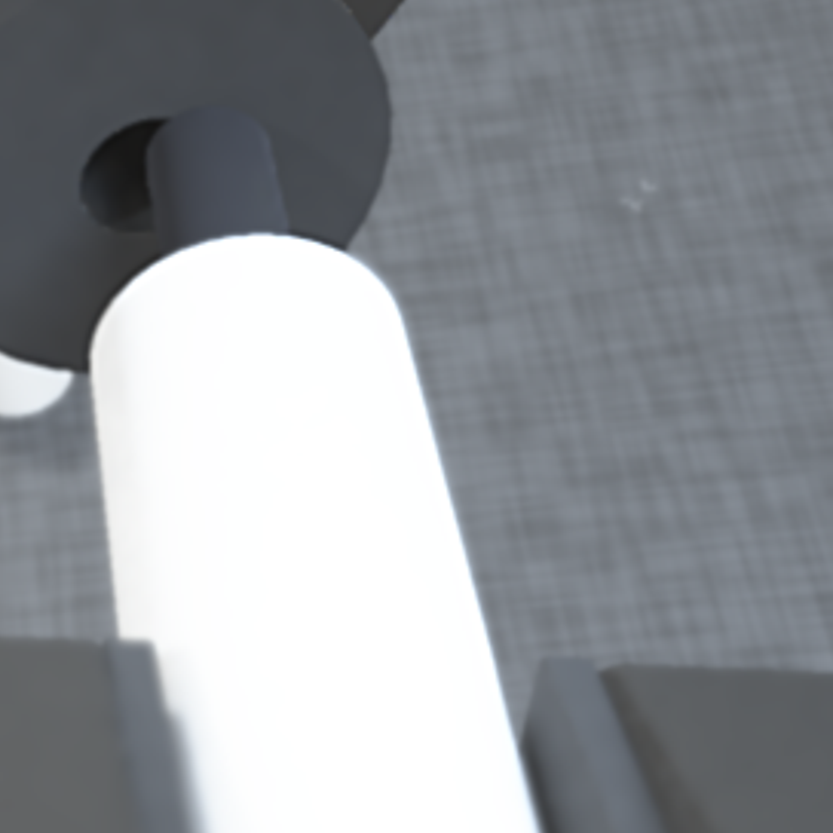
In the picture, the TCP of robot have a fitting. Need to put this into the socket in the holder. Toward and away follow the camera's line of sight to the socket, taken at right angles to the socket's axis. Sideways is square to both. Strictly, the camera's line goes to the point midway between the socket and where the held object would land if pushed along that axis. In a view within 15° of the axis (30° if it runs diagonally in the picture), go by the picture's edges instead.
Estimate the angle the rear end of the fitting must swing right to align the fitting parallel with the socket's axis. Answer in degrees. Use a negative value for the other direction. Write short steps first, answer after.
Tip at (207, 153)
20 mm back along its center line: (299, 646)
If it were straight, that would be at (460, 614)
The difference has a component of 156.8 px left
At about 41.86 px/mm, that's 156.8 / 41.86 = 3.7 mm
Its rear end leans asin(3.7 / 20) = 11° that way, so its tip points right
=> 11
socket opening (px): (148, 177)
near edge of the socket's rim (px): (122, 129)
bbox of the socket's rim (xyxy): [80, 119, 215, 234]
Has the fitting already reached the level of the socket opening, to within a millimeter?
yes
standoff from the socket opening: 0.5 mm
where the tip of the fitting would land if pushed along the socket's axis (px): (203, 145)
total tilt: 11°
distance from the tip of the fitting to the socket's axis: 2.0 mm
